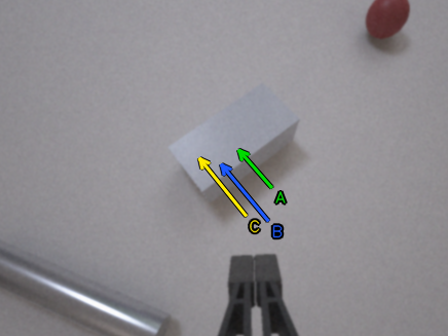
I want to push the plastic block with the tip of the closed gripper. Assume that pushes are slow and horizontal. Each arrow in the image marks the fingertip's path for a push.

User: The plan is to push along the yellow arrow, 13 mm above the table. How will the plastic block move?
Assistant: It slides, and turns clockwise by about 35° (seen from above).
